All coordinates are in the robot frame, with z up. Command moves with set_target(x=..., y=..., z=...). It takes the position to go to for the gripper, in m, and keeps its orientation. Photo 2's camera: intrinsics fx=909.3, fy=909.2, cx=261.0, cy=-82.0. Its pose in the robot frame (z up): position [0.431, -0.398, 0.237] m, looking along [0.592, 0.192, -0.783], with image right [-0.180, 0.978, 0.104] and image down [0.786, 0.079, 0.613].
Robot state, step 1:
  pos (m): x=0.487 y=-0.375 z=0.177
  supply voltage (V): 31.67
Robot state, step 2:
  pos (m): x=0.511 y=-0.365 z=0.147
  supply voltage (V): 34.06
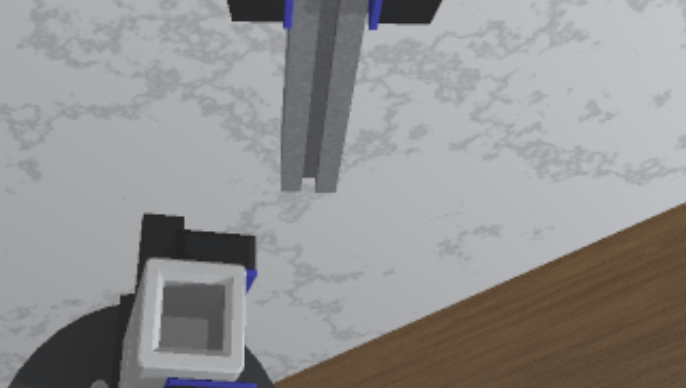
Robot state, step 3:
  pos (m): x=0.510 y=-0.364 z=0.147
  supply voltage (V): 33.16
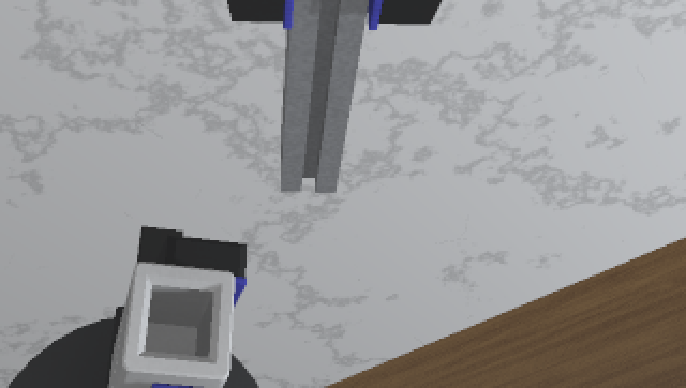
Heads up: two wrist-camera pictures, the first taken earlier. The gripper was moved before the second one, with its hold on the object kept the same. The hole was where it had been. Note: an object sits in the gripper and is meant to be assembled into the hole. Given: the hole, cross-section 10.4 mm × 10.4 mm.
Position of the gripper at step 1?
x=0.487 y=-0.375 z=0.177
